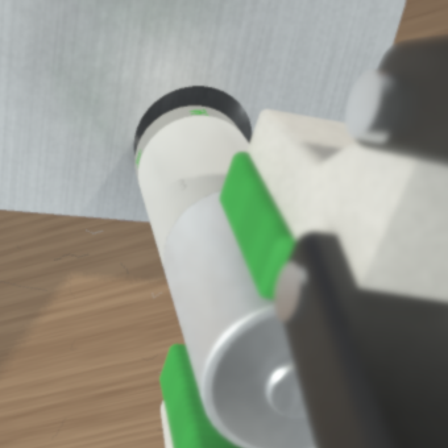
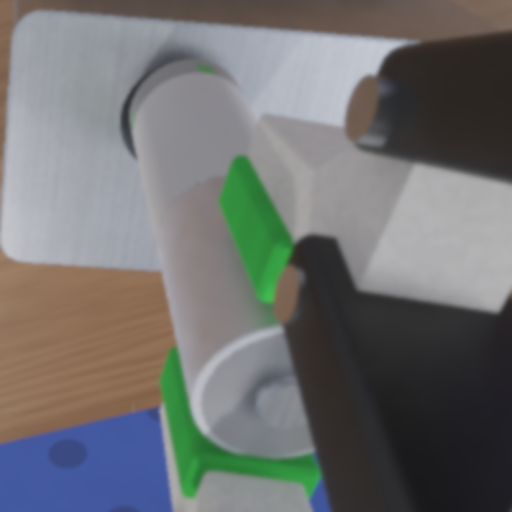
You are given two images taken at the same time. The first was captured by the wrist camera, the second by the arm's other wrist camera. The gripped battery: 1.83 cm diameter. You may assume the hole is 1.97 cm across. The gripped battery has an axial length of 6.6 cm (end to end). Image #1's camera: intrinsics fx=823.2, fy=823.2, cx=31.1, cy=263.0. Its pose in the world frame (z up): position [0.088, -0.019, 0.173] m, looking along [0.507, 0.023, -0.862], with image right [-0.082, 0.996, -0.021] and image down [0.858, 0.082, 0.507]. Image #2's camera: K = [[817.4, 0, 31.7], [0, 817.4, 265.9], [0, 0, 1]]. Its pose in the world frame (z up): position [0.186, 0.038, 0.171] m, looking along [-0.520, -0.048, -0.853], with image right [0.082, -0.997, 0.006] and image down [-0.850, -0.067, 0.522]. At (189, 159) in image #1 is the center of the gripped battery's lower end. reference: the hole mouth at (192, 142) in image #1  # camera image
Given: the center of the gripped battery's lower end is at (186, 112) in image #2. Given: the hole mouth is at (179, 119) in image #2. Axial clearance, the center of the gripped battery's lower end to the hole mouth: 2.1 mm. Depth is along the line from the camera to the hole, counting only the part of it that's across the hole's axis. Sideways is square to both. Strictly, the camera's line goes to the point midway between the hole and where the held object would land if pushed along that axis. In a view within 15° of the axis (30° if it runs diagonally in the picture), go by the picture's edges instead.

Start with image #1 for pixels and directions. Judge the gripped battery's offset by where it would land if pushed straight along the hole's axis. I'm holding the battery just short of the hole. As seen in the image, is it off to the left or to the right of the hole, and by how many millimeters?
To the left, 1 mm
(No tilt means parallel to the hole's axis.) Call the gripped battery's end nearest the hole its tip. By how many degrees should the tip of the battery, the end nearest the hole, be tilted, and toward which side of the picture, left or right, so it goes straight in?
2° to the right
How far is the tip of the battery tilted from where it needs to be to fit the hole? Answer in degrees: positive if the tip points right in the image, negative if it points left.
-2°
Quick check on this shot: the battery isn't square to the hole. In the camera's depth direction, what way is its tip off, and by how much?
Away from the camera, 3°
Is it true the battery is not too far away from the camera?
No
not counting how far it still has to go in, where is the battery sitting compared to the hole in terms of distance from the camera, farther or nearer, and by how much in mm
farther, 2 mm
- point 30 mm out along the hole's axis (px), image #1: (225, 226)
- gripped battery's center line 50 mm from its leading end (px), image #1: (260, 306)
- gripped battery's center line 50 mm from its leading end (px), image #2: (252, 302)
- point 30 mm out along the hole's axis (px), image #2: (214, 202)
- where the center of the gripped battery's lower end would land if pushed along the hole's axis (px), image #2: (184, 107)
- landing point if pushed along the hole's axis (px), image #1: (187, 154)
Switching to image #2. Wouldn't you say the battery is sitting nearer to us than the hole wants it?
Yes
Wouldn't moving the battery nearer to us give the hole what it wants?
No
